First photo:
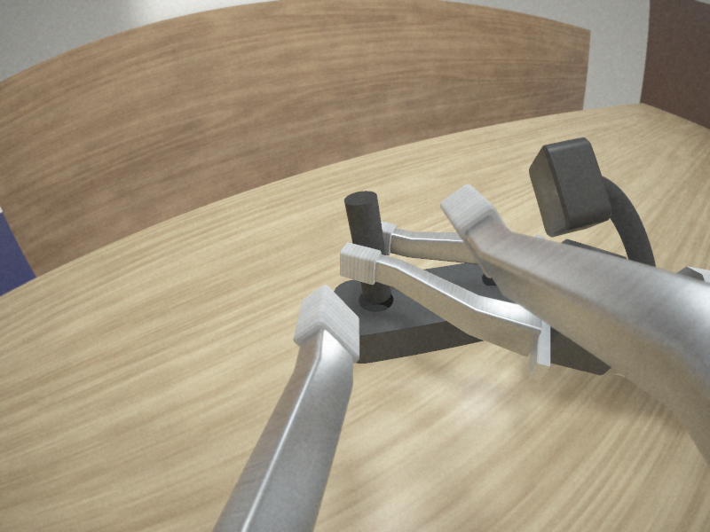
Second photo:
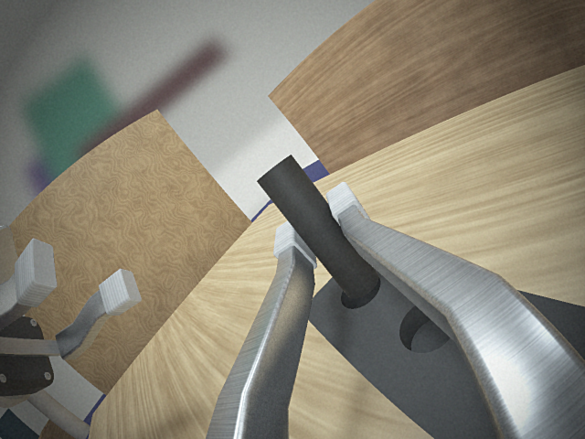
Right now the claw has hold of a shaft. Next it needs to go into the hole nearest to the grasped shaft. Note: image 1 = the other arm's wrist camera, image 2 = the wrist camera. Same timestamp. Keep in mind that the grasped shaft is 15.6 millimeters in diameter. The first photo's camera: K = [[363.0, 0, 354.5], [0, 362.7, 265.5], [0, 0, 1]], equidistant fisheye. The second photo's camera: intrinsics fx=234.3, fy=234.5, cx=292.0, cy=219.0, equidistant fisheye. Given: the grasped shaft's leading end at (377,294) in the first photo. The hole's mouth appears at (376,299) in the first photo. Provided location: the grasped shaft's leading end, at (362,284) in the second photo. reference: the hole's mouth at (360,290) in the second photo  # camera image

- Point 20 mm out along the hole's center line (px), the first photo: (374,271)
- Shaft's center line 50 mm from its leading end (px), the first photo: (363,213)
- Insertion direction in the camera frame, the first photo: [0.07, 0.80, 0.60]
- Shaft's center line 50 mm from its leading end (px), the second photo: (288,186)
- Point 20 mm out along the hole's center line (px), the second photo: (334,258)
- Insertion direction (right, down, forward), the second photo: [0.62, 0.74, 0.27]
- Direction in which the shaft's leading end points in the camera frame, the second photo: [0.61, 0.77, 0.17]
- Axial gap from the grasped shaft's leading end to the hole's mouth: 0.0021 m
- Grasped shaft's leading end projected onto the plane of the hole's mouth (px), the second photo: (364,287)
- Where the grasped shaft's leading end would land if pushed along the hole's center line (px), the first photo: (377,297)
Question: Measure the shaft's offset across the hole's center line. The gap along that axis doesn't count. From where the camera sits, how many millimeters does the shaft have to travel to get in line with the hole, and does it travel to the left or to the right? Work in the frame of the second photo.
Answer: 2.1 mm, to the left
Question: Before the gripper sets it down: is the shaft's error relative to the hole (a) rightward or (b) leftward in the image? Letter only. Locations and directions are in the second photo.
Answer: a
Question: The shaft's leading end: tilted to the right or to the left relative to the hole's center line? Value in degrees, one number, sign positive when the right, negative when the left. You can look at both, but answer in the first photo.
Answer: 6
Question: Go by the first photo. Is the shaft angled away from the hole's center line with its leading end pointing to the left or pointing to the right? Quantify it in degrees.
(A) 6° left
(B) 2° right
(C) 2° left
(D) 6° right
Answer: D
